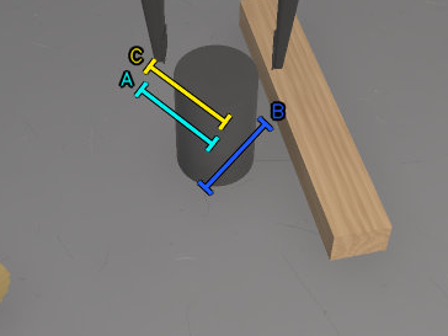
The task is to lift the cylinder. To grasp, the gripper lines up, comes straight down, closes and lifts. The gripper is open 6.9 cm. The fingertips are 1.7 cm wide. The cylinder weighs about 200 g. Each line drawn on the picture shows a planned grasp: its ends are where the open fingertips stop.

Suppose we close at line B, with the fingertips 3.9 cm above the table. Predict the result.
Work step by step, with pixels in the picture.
Open fingertips: [205, 187] and [265, 123]
Way in: a finger hits the cylinder at [258, 73].
Answer: A finger hits the cylinder on the way in.
